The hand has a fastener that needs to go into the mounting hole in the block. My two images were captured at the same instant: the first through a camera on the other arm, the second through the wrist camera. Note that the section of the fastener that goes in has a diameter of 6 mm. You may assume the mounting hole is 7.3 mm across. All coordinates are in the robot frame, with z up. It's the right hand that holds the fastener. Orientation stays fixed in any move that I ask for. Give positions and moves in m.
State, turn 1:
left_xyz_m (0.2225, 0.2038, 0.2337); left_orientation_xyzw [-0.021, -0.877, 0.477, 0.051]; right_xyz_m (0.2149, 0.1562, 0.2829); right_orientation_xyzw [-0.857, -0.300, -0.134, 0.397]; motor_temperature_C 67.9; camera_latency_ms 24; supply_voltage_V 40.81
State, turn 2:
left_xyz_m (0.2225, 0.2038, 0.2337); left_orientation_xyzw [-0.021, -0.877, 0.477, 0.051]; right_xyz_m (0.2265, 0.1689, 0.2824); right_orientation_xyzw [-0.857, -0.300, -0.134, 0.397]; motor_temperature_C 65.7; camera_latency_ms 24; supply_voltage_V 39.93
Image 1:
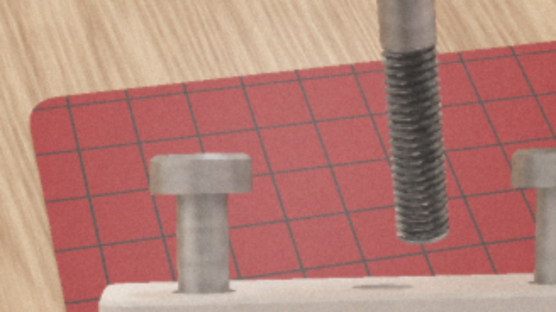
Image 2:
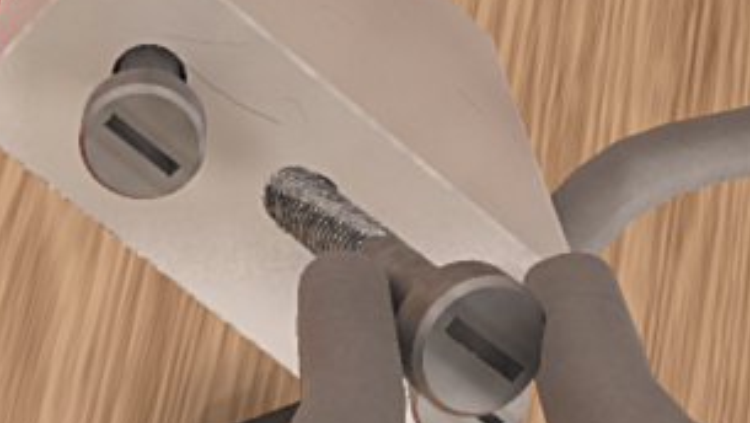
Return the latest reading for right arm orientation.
[-0.857, -0.300, -0.134, 0.397]
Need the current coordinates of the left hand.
(0.2225, 0.2038, 0.2337)
